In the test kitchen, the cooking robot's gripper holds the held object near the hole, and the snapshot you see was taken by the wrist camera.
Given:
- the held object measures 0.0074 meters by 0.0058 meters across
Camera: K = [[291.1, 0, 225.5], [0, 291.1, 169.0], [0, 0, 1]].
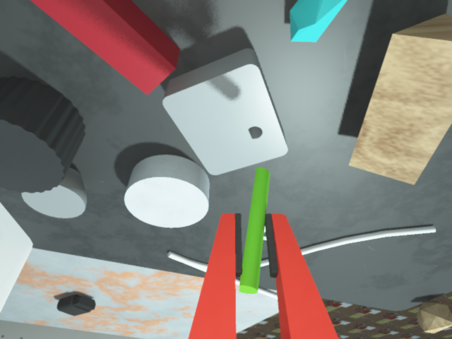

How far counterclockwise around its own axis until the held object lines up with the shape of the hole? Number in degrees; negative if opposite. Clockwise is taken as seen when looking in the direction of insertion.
22.5
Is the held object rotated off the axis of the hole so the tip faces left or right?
Right
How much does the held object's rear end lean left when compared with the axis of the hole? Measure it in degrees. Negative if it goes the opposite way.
11.1
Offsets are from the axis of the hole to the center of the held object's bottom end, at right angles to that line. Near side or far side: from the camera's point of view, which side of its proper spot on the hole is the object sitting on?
Near side
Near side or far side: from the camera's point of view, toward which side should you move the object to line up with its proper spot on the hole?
Far side
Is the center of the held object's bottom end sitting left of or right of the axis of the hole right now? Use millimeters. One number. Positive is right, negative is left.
0.6
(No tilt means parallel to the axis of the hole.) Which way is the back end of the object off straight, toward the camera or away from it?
Away from the camera, by 2.7°.
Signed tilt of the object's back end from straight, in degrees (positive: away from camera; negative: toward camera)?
+2.7°
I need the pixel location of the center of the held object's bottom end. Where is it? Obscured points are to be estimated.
(260, 173)
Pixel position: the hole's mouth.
(254, 132)
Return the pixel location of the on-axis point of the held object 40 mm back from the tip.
(248, 269)
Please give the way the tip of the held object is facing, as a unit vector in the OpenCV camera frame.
[0.17, -0.76, 0.62]
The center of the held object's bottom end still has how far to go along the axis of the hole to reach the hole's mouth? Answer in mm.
30.9 mm
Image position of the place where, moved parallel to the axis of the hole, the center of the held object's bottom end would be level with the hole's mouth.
(255, 126)
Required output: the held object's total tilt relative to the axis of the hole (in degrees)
11.5°
